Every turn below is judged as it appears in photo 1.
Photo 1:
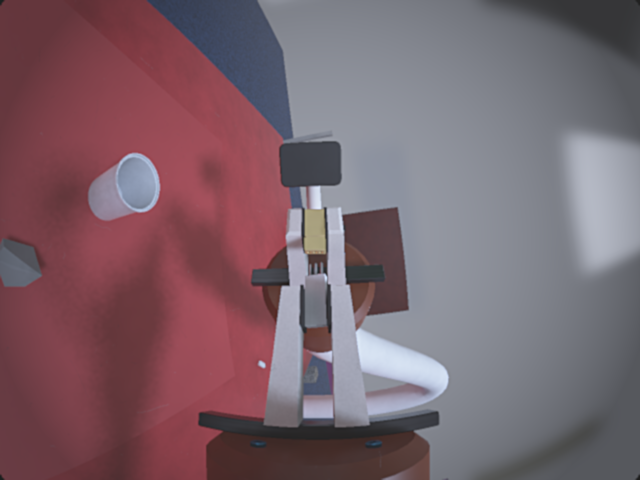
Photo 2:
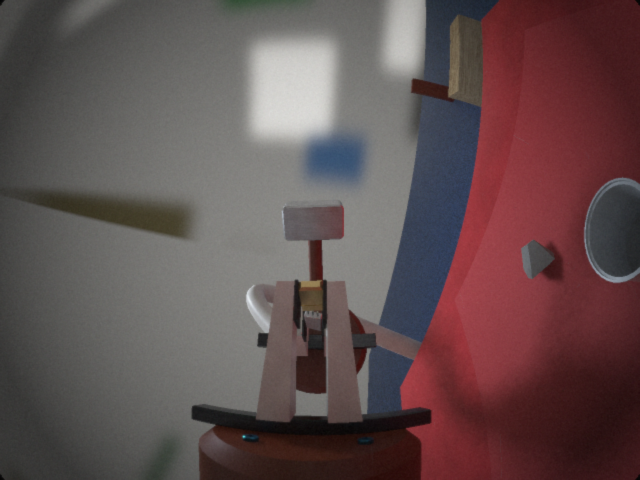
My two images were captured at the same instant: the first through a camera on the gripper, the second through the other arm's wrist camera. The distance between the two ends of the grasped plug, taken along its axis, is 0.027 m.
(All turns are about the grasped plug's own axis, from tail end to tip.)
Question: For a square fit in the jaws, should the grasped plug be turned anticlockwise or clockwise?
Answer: clockwise

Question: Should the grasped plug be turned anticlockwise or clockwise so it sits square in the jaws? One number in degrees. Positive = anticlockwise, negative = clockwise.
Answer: -14
